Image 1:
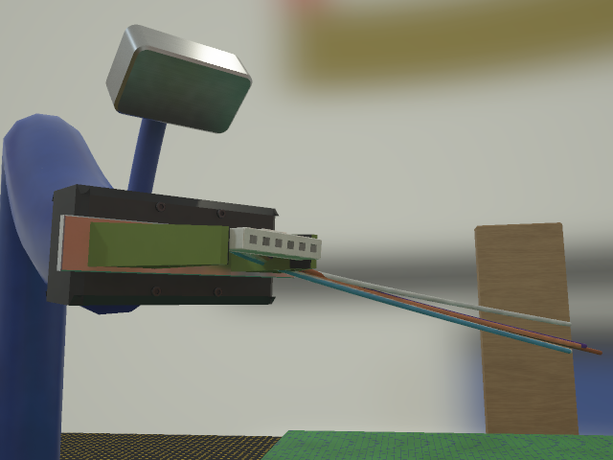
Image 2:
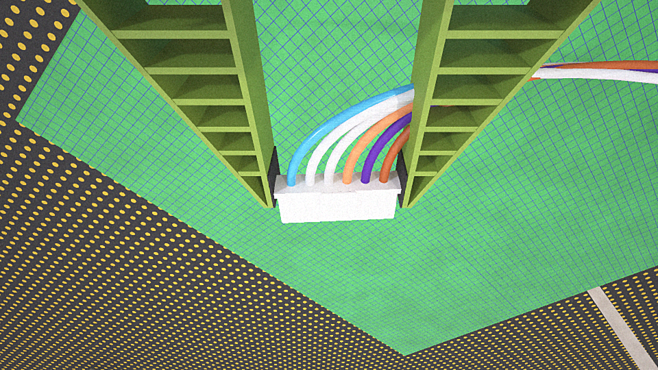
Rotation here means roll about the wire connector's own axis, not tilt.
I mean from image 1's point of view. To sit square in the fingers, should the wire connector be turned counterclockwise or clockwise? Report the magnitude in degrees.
Counterclockwise, 3°
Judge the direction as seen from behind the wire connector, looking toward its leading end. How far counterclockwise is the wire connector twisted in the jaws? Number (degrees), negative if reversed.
3
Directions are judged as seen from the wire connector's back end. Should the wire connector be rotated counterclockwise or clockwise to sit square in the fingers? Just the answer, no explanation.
Clockwise
